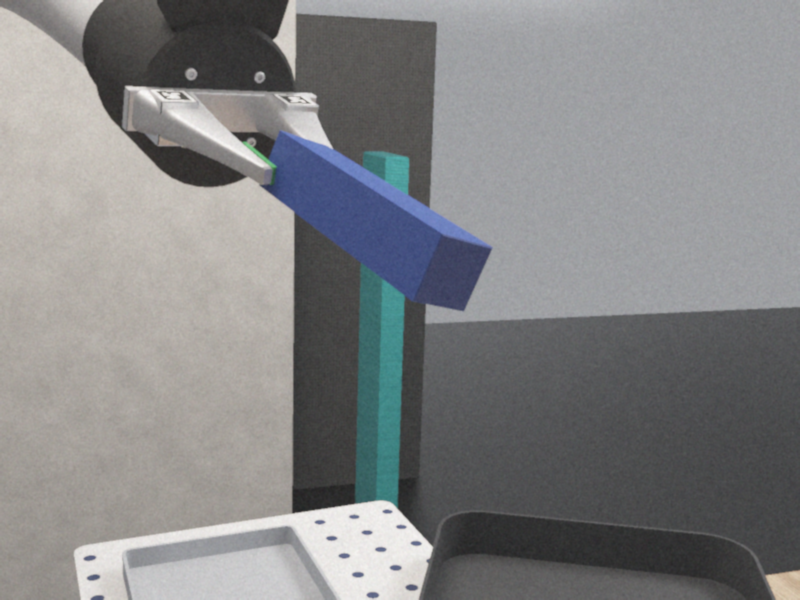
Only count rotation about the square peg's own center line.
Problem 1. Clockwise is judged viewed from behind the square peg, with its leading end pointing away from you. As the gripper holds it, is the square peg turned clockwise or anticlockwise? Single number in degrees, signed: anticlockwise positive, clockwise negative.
16
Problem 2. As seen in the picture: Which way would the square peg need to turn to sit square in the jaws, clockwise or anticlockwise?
anticlockwise
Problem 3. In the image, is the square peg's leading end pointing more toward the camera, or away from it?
toward
